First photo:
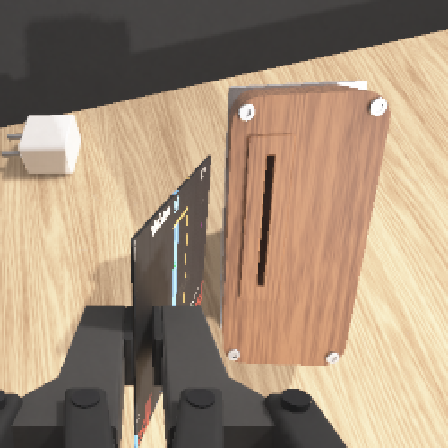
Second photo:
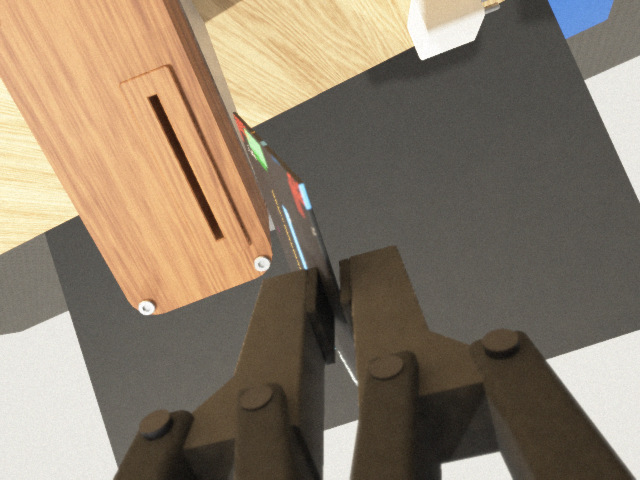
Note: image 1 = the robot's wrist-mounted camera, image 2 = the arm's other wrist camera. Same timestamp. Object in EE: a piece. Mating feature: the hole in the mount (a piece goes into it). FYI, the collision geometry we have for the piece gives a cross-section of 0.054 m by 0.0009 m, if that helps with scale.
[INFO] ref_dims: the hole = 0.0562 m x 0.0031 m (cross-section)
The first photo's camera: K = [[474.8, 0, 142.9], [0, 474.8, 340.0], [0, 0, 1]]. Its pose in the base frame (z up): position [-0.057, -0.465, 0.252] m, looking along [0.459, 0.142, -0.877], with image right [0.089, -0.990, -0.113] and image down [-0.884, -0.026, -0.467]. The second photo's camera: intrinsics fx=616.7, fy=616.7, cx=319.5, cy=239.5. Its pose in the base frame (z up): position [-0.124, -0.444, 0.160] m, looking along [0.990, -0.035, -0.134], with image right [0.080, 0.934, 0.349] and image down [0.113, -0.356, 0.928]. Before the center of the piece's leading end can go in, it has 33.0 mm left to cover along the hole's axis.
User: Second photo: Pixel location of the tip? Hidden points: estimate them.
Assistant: [264, 195]
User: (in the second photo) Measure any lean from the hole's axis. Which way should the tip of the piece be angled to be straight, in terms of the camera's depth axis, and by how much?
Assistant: Toward the camera, 5°
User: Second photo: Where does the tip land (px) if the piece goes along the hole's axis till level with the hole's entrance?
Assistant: [261, 165]
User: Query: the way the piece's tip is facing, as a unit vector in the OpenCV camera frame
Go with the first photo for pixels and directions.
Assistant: [0.29, -0.50, 0.81]
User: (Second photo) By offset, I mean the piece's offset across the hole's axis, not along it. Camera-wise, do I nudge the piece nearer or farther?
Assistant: farther
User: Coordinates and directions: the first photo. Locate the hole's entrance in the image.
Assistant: [265, 225]
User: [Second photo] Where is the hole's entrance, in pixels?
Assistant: [188, 171]
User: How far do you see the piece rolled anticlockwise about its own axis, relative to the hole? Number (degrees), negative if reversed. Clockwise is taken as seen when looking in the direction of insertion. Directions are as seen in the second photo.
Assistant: -3
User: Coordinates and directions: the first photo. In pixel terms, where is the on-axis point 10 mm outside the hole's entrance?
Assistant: [267, 232]
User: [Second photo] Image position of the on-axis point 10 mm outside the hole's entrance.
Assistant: [185, 179]
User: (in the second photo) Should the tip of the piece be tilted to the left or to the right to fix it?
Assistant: The tip should be tilted to the right.
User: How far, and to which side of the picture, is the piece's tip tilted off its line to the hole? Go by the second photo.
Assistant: 8° to the left
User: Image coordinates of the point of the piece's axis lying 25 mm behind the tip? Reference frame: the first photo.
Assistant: [191, 257]
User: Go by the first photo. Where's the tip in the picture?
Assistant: [205, 232]
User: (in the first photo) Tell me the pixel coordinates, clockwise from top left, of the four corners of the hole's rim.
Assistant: [266, 155], [274, 155], [263, 286], [256, 286]
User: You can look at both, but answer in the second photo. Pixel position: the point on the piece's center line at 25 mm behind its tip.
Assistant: [280, 219]
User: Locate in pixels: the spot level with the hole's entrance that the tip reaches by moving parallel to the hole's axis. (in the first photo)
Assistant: [207, 208]
